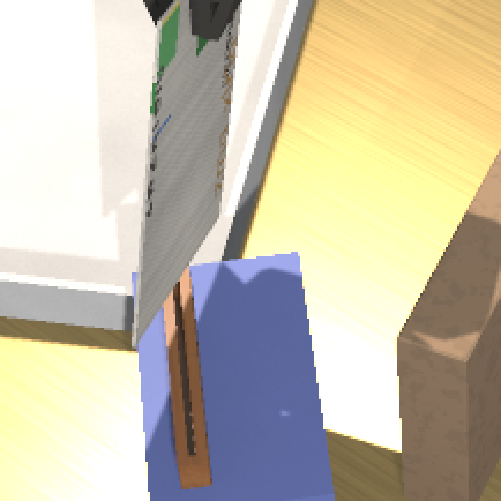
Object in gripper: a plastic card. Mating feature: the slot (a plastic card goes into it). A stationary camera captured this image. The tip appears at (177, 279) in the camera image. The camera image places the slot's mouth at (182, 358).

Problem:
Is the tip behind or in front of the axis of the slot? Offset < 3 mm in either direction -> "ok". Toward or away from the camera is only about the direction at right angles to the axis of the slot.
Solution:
Behind
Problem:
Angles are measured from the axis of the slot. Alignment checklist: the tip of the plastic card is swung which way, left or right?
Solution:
left
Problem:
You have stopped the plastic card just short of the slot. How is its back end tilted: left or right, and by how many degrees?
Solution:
Right, 11.4°
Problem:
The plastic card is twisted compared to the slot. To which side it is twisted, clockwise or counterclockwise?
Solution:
Clockwise
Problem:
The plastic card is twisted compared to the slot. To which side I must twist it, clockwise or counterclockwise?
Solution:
Counterclockwise
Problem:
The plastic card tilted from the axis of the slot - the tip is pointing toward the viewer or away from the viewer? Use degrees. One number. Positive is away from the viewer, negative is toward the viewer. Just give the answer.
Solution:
-10.6
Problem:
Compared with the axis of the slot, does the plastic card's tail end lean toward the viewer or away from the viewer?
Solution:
Away
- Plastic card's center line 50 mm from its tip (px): (193, 102)
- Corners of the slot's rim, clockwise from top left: (170, 270), (178, 269), (195, 453), (188, 454)
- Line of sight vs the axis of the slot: 38.1°
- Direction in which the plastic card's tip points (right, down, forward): [-0.13, 0.82, 0.56]
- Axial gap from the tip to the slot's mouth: 9 mm
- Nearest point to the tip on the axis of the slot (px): (178, 334)
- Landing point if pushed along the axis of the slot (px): (181, 303)
